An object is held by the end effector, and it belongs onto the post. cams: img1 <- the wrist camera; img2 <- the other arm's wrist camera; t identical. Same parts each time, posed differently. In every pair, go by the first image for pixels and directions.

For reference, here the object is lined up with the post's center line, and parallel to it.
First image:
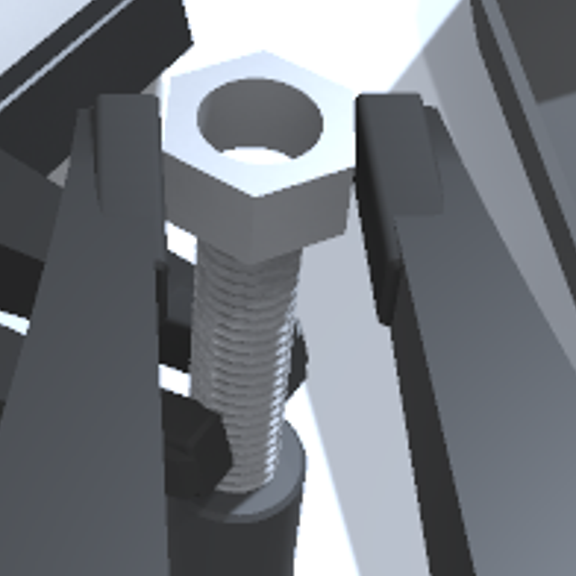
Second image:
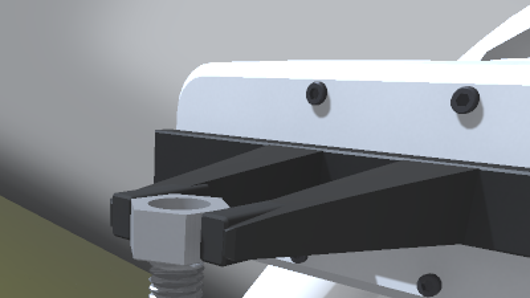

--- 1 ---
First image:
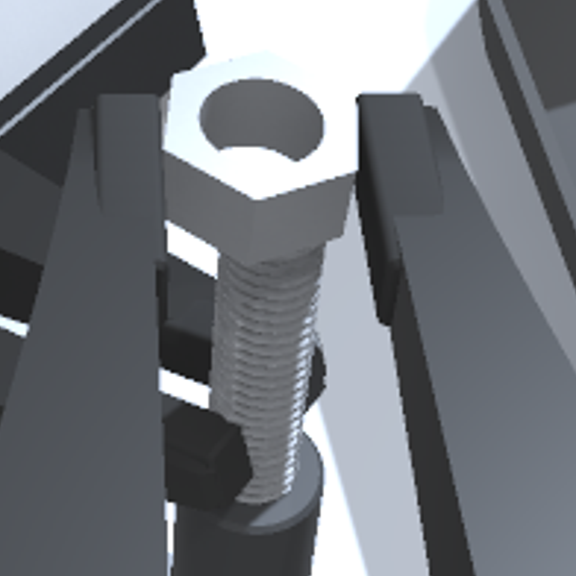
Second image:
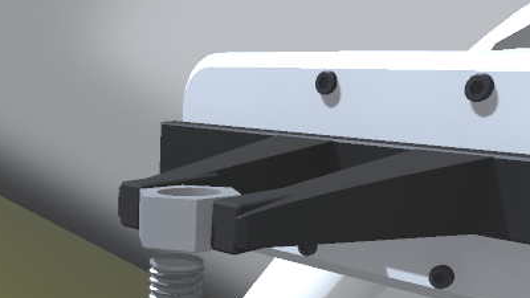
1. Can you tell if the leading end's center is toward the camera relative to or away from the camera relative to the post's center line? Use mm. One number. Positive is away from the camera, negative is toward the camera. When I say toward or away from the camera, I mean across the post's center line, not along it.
-0.4
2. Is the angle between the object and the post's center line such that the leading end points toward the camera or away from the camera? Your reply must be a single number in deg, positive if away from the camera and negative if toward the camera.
+1

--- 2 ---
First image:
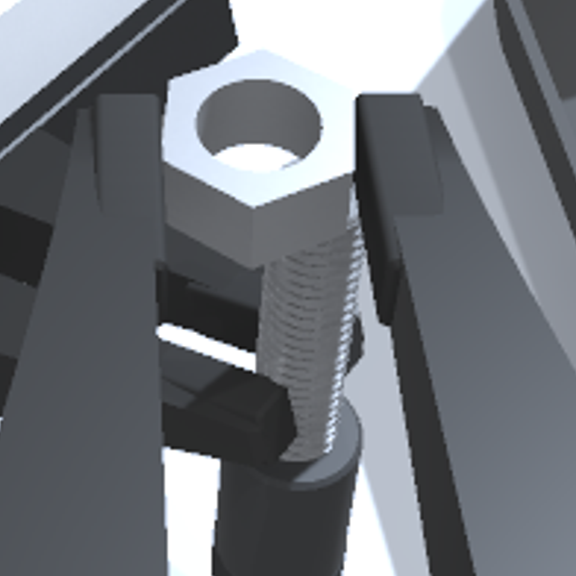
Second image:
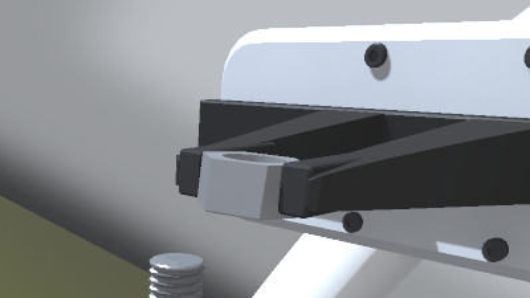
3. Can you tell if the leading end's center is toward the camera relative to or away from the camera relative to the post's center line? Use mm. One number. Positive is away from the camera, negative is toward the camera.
-9.9
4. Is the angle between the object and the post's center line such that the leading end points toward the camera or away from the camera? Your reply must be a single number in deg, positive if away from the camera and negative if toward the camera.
+4

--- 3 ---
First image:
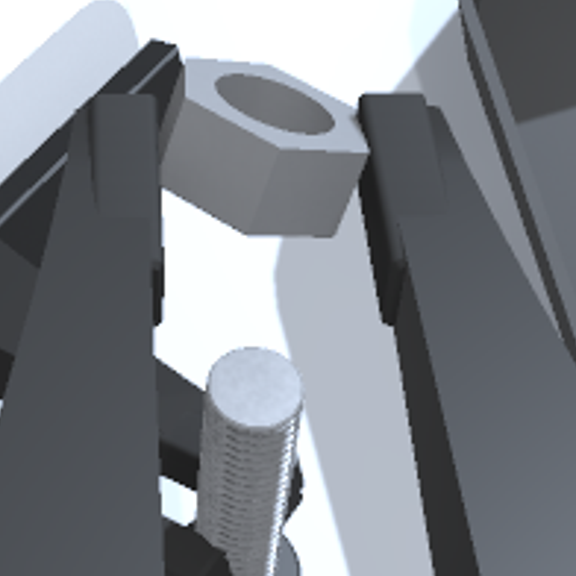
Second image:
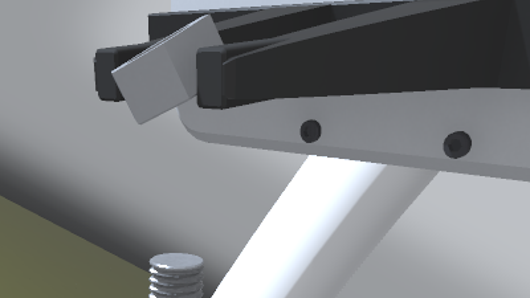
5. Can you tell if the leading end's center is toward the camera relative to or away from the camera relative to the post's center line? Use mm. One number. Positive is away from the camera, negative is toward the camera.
+2.3
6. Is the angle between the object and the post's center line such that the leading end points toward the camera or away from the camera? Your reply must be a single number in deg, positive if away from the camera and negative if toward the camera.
-26
